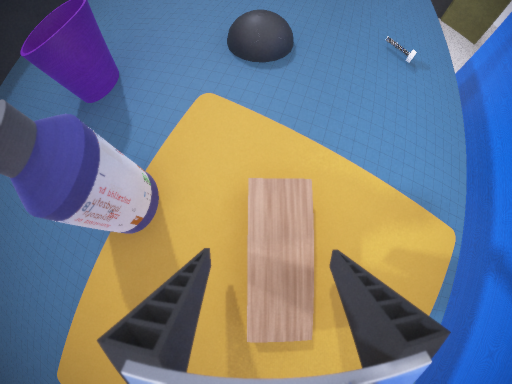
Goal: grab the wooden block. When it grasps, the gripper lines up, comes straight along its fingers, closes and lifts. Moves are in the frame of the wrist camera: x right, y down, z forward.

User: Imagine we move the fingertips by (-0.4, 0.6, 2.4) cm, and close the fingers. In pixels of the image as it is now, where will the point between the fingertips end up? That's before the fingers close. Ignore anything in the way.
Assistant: (263, 258)

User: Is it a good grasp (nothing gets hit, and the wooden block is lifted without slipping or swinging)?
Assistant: Yes.
